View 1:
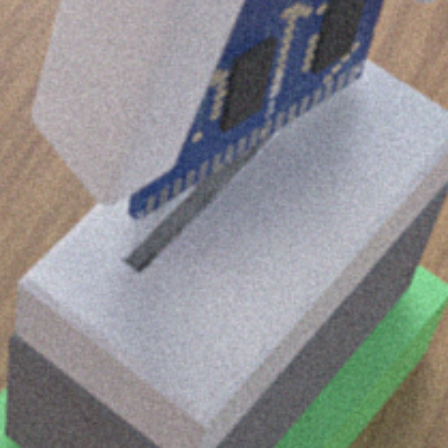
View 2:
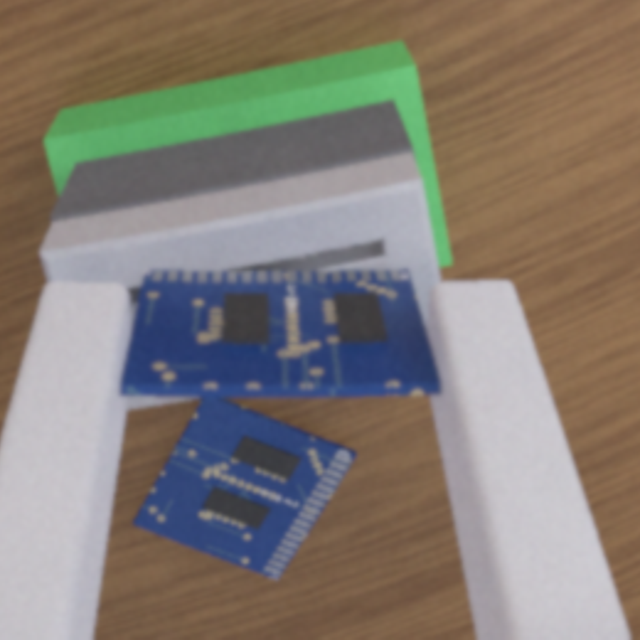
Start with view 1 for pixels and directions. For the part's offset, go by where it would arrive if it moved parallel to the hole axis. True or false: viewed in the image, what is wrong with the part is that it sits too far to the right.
True
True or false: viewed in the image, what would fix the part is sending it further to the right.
False
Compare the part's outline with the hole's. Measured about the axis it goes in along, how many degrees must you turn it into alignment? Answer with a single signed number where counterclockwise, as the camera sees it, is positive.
+12 degrees
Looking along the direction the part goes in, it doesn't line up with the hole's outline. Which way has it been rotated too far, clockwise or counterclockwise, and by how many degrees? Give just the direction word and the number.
clockwise 12
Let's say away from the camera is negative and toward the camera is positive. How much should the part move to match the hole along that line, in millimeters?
+3 mm
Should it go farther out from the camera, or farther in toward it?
Farther in toward the camera, 3 mm.
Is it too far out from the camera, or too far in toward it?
Too far out from the camera, 3 mm.
